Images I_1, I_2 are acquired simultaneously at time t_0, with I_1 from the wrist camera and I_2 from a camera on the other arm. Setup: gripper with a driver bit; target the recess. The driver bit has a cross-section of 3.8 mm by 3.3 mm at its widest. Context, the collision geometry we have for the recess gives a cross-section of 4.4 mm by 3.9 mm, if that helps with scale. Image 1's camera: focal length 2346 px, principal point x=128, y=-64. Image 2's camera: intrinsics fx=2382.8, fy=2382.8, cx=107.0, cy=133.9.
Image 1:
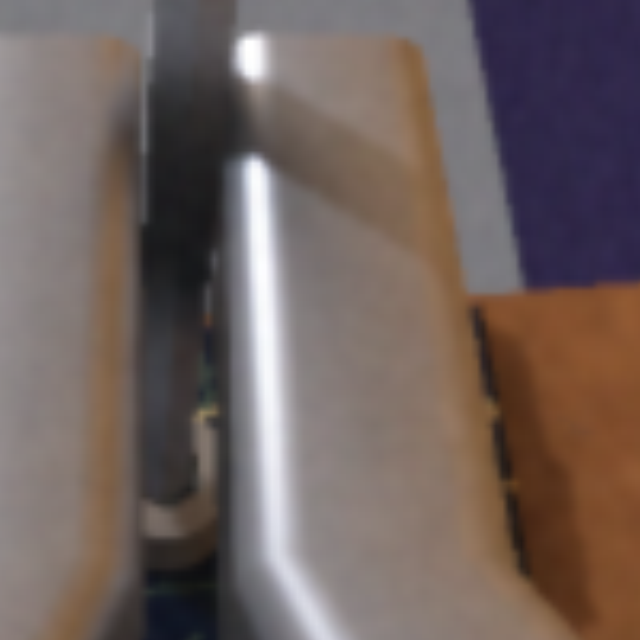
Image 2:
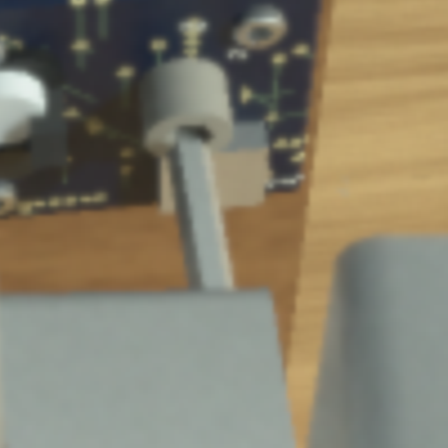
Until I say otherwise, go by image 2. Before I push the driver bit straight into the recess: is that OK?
No. Twist the driver bit 5° counterclockwise, as seen from its back end. Then slide it straight in.
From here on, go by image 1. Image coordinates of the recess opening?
x=166, y=473
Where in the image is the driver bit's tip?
x=160, y=471
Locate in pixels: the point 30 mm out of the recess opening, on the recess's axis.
x=174, y=235
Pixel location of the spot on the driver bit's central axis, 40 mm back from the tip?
x=187, y=99
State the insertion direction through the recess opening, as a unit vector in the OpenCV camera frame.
[0.00, 0.56, 0.83]
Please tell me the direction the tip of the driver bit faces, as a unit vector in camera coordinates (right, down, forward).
[-0.02, 0.58, 0.81]
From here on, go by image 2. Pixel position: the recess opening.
x=189, y=137
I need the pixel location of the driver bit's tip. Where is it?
x=187, y=148
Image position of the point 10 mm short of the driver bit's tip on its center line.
x=204, y=251
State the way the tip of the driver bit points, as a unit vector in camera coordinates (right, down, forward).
[-0.13, -0.85, 0.51]
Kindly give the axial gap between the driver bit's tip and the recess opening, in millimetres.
1 mm
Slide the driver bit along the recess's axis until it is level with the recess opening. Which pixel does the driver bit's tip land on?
x=185, y=135
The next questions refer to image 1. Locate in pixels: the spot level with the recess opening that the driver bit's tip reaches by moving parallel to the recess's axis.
x=160, y=479
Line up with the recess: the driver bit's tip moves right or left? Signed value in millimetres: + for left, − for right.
0
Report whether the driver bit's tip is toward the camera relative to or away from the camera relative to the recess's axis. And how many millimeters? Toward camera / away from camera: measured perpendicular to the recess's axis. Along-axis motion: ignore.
0 mm
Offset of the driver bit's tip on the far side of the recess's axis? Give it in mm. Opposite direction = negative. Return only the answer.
0
